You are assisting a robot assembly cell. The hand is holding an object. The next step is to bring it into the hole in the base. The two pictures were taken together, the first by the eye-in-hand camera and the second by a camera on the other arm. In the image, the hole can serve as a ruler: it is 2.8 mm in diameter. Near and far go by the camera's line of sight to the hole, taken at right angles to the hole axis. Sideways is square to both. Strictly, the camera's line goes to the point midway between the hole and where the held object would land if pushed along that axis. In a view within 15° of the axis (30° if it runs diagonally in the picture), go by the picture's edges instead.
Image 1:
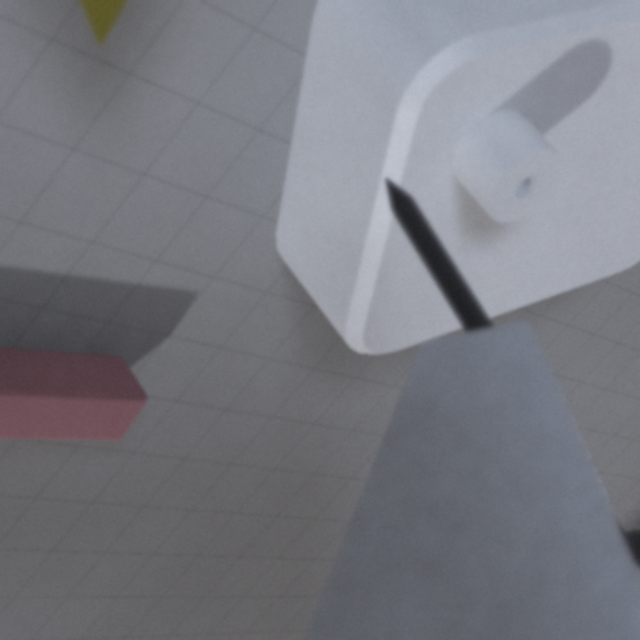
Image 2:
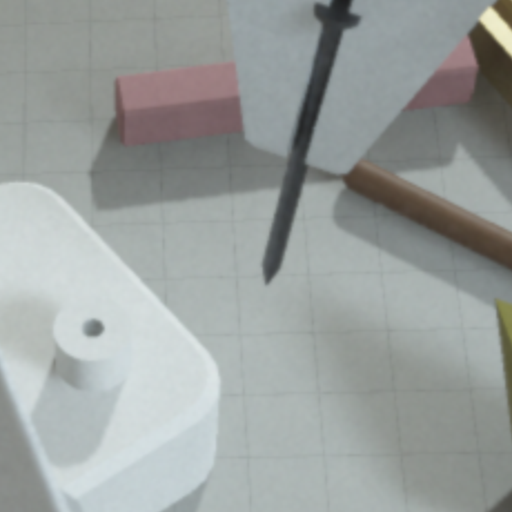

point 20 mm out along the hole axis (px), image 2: [89, 222]

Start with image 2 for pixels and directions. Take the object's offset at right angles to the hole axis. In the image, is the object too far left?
No

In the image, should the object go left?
Yes

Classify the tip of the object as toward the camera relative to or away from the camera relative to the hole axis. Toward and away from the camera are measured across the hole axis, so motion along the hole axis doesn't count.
away

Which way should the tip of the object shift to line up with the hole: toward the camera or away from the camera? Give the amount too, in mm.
toward, 6 mm
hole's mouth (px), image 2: [92, 328]
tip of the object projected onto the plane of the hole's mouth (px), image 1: [380, 171]
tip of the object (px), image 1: [386, 178]
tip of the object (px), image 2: [266, 284]
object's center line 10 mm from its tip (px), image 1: [434, 255]
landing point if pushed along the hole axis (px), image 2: [265, 289]

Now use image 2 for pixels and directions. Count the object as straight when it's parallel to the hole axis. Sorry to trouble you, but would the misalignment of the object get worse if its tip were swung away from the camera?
No

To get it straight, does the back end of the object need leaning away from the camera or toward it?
Toward the camera
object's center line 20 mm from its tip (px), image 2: [298, 164]
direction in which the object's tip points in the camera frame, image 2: [-0.02, 0.58, 0.81]
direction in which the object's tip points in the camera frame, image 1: [-0.43, -0.74, 0.51]

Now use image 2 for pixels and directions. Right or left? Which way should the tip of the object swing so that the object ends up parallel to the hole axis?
right
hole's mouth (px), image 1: [526, 187]
